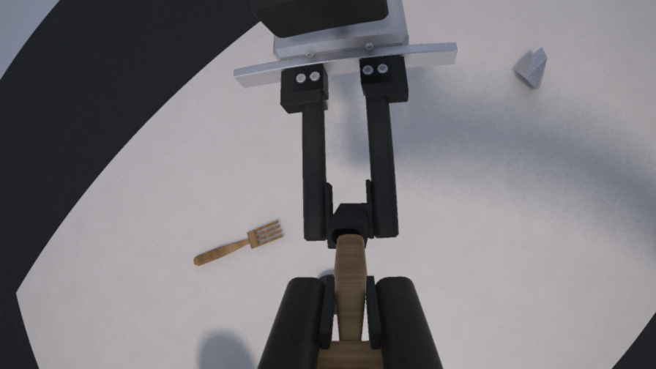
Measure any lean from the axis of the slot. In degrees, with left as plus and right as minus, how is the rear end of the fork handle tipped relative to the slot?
-7°
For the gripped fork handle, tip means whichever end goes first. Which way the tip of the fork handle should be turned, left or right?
It should be turned to the right.
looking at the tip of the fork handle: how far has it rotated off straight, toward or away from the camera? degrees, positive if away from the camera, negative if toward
+3°
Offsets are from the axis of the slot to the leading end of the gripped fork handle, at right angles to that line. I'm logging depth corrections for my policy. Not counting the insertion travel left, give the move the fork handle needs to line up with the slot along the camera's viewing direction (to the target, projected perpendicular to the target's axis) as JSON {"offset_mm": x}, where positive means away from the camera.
{"offset_mm": 1.6}
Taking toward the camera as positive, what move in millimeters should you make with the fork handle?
-1.6 mm
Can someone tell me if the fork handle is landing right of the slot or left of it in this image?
It's landing right of it.
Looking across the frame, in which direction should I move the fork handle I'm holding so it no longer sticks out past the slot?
To the left.
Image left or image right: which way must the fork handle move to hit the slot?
Image left
